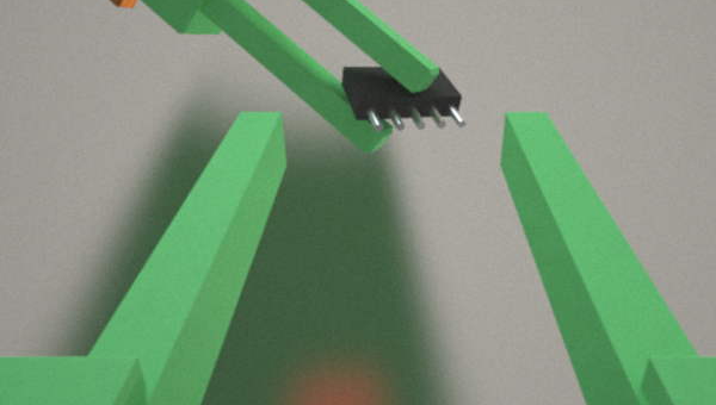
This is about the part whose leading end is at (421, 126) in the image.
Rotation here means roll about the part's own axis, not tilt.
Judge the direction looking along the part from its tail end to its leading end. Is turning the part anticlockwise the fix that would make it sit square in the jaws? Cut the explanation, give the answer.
yes
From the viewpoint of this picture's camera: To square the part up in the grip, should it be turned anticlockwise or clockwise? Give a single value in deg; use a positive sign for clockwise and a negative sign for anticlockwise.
30
